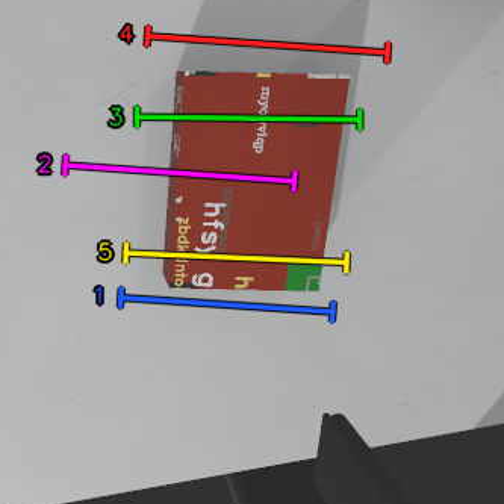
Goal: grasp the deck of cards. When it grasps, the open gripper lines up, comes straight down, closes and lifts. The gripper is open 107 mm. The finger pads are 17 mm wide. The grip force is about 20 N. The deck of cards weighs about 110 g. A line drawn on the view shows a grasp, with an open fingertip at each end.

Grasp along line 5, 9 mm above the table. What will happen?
It's held firmly, and lifts cleanly.
